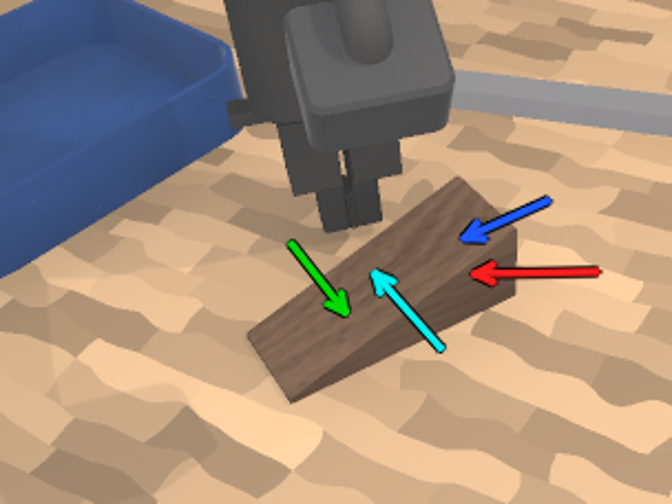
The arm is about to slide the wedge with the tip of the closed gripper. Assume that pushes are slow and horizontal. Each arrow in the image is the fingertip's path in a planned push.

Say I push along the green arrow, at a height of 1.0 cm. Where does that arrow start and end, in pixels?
From [291, 243] to [345, 312]

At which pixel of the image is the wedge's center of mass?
[412, 280]

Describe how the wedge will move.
It slides, and turns counterclockwise by about 30° (seen from above).
